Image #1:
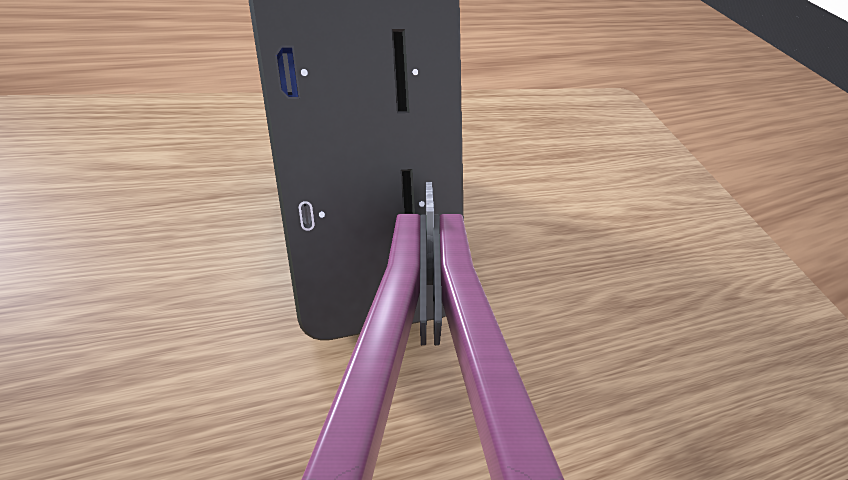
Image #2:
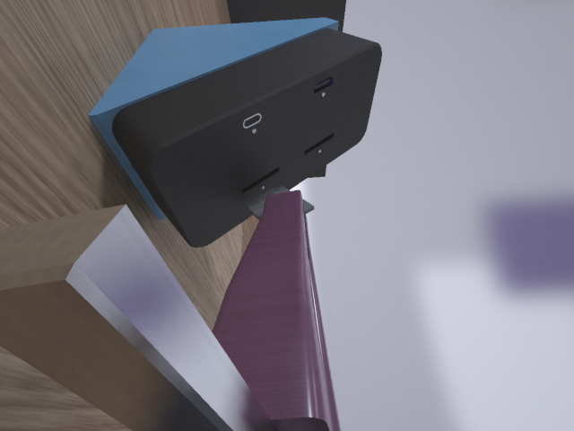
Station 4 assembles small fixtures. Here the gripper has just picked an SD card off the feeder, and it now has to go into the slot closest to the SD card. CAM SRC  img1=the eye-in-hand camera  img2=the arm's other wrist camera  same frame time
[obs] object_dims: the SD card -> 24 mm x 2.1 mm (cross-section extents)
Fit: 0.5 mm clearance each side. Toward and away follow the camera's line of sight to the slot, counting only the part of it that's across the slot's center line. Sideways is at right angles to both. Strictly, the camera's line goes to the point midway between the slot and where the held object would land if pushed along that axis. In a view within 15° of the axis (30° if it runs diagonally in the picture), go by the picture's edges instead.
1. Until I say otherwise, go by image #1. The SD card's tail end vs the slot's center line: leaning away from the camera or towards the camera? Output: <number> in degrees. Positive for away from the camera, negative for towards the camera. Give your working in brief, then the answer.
Leading end at [428, 213]
30 mm back along its center line: [429, 247]
If it were straight, that would be at [460, 231]
The difference has a component of 16.3 px towards the camera
At about 3.03 px/mm, that's 16.3 / 3.03 = 5.4 mm
Its tail end leans asin(5.4 / 30) = 10° that way, so its leading end points away from the camera
So: -10
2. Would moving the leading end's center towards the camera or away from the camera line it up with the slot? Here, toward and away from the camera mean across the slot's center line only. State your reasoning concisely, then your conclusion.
Image #1: leading end at [428, 213], slot at [408, 205]
Image #2: leading end at [262, 195], slot at [261, 180]
Let g be the gap along the axis, d the offset away from image #1's camera, and s the offset downward in image #1
s ≈ -1.2 mm
In image #1 it looks 7.9 mm out along the axis: 0.32 g + 0.95 d + 0.01 s = 7.9
In image #2 it looks 5.4 mm out along the axis: 0.79 g + 0.26 d - 0.56 s = 5.4
Solving: g = 3.6 mm, d = 7.1 mm
So: towards
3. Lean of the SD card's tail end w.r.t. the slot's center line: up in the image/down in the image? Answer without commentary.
down
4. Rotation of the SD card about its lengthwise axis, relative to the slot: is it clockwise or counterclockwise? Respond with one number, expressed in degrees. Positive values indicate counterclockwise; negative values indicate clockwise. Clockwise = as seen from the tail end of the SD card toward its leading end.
-2
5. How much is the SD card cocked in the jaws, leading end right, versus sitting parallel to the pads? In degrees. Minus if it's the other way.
0
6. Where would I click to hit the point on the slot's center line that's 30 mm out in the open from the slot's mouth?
[435, 221]
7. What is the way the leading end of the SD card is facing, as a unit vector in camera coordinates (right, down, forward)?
[0.00, -0.40, 0.92]
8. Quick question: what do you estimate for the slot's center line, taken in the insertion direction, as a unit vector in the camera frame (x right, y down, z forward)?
[-0.31, -0.25, 0.92]
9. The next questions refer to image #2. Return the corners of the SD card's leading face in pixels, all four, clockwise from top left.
[243, 203], [280, 184], [281, 187], [244, 206]
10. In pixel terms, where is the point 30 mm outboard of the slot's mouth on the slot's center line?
[299, 211]
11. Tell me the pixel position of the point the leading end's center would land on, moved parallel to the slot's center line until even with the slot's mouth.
[258, 191]
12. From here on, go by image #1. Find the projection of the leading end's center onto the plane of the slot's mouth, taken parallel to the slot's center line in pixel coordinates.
[425, 211]
